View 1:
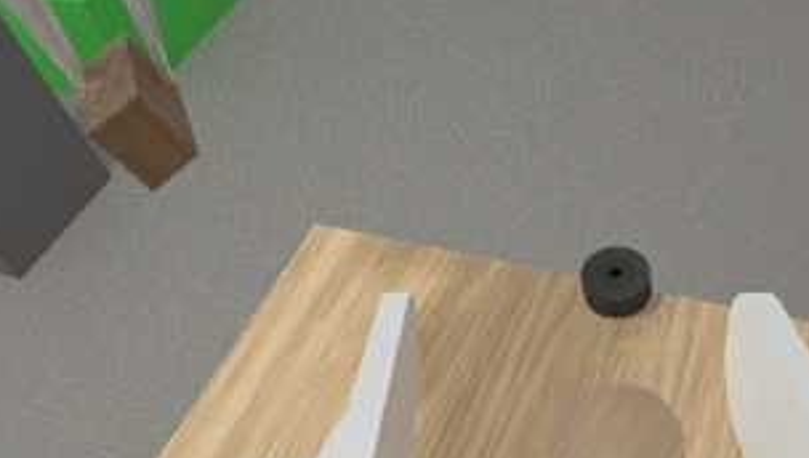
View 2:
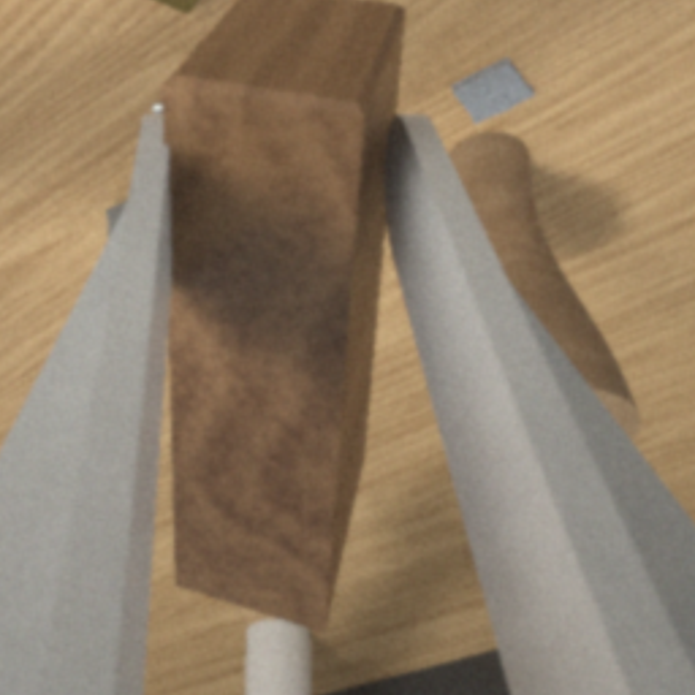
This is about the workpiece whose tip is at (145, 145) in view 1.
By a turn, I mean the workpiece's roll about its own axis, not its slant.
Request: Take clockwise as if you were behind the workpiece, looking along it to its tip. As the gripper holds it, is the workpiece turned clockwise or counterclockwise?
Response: Clockwise
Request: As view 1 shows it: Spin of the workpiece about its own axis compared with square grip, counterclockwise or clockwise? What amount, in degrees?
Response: Counterclockwise, 18°
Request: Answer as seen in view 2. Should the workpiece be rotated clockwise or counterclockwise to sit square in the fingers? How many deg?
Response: Counterclockwise, 18°
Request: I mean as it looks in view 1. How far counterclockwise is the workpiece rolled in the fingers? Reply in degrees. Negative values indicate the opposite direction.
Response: 18
